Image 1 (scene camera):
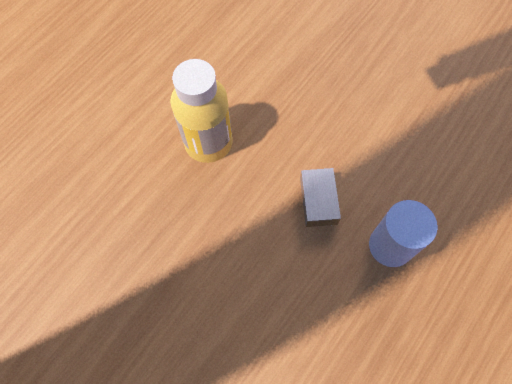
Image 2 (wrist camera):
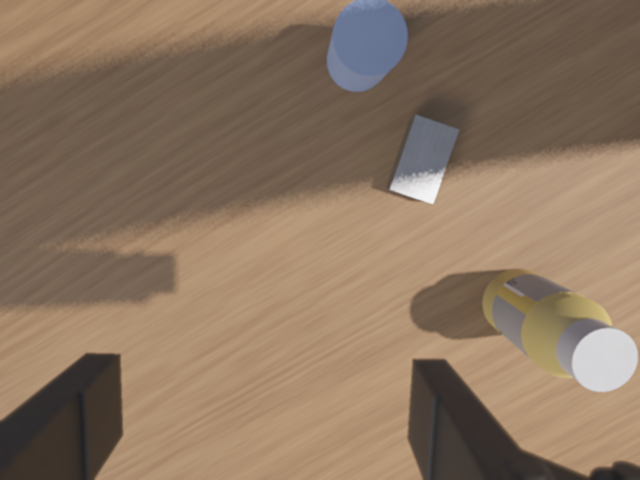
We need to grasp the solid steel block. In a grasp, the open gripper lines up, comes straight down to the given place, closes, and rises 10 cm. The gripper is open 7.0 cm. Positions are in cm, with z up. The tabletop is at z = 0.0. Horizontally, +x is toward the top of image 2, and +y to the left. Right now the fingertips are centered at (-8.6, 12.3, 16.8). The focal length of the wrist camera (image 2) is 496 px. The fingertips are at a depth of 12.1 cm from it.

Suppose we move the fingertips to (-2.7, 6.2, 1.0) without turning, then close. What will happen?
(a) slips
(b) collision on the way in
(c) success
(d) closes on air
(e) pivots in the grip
c

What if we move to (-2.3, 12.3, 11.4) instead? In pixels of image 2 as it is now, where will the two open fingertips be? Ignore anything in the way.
(169, 139) and (380, 146)

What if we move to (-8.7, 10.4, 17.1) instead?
(197, 400) and (486, 404)

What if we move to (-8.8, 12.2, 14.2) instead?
(158, 359) and (393, 363)

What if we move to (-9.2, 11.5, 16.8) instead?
(158, 417) and (441, 420)

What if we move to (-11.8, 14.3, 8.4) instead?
(149, 372) and (317, 375)

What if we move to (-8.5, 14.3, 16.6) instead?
(43, 388) and (328, 392)
